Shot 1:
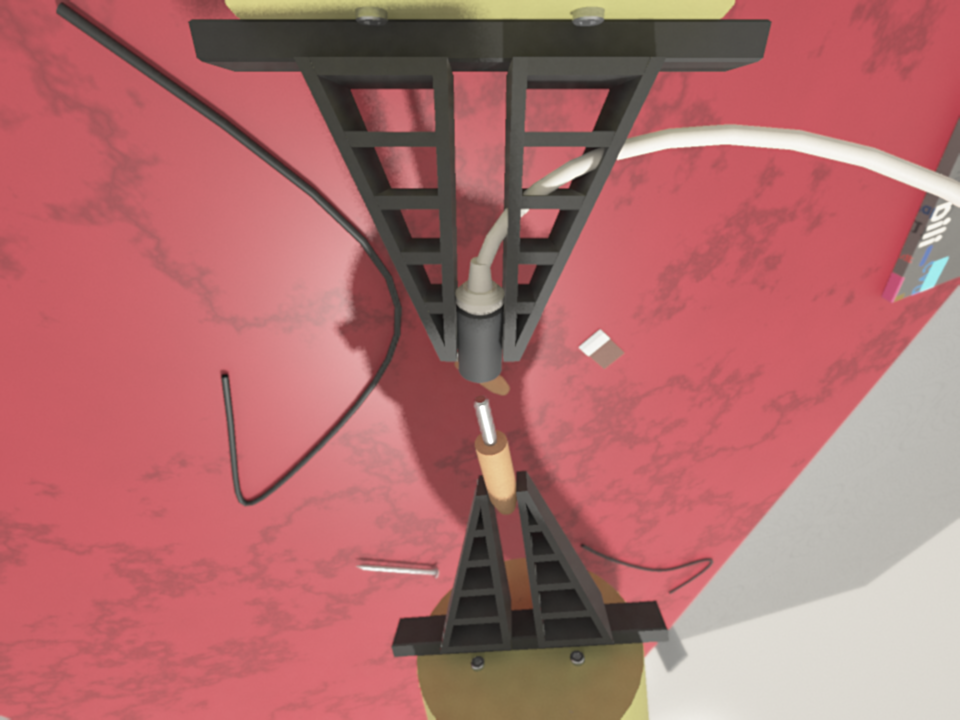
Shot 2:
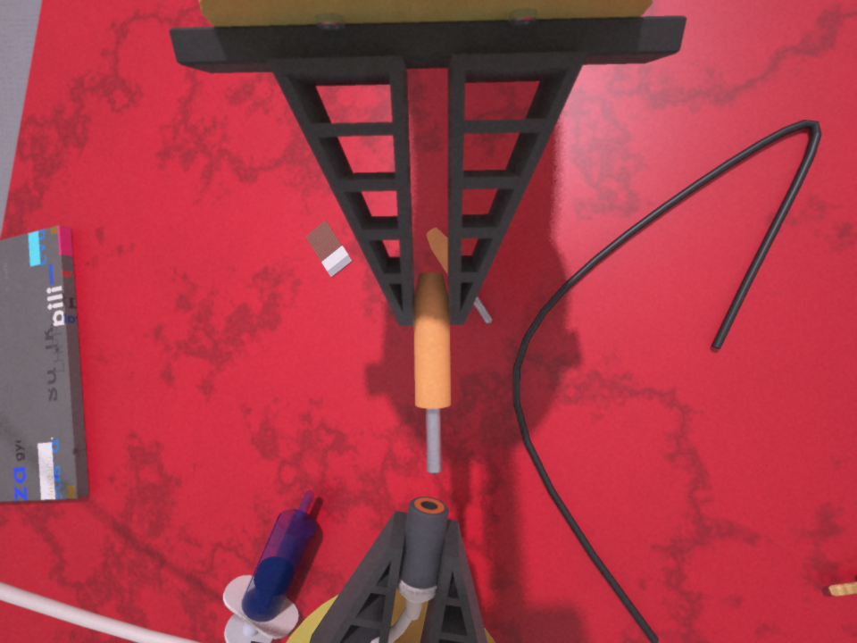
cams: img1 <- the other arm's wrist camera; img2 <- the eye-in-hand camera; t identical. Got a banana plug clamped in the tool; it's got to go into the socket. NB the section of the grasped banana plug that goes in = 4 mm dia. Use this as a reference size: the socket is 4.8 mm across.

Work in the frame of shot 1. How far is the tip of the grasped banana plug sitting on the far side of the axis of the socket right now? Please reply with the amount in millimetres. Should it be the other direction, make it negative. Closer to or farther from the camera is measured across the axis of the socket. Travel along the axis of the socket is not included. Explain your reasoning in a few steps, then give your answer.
Shot 1: tip at [480, 399], socket at [479, 369]
Shot 2: tip at [434, 472], socket at [429, 505]
Let g be the gap along the axis, d the offset away from shot 1's camera, and s the offset to the right in shot 1
s ≈ 0.1 mm
In shot 1 it looks 7.9 mm out along the axis: 0.75 g - 0.66 d = 7.9
In shot 2 it looks 8.1 mm out along the axis: 0.9 g + 0.43 d - 0.03 s = 8.1
Solving: g = 9.5 mm, d = -1.1 mm
Answer: -1.1
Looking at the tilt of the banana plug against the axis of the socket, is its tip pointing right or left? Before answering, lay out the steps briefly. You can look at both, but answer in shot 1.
Tip at [480, 399]
50 mm back along its center line: [505, 502]
If it were straight, that would be at [480, 504]
The difference has a component of 25.2 px right
At about 2.97 px/mm, that's 25.2 / 2.97 = 8.5 mm
Its rear end leans asin(8.5 / 50) = 10° that way, so its tip points left
Answer: Left
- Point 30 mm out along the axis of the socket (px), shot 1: [479, 445]
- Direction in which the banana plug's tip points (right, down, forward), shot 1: [-0.17, -0.75, -0.64]
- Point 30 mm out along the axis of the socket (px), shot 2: [446, 395]
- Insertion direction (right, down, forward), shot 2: [-0.15, 0.99, 0.02]
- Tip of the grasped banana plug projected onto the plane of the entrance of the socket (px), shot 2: [428, 507]
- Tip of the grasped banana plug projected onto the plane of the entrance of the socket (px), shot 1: [480, 372]
